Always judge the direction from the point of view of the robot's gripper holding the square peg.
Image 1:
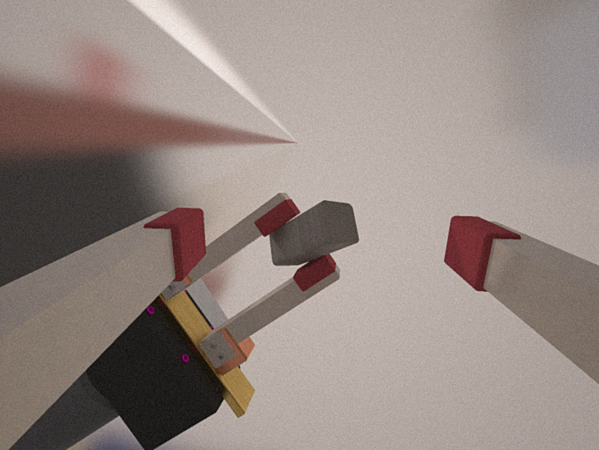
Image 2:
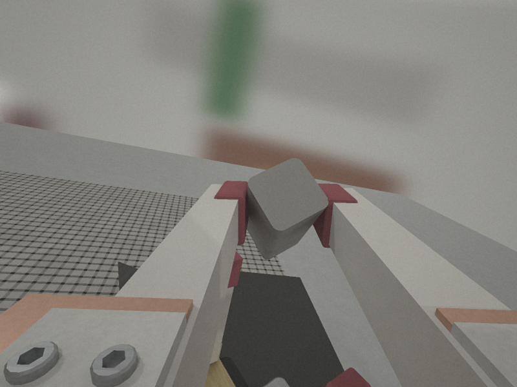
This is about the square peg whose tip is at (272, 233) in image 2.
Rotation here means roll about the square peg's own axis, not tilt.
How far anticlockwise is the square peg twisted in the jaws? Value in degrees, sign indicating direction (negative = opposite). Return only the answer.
31.3
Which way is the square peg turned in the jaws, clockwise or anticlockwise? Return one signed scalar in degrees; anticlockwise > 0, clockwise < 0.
31.3
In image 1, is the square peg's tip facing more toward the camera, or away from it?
Toward
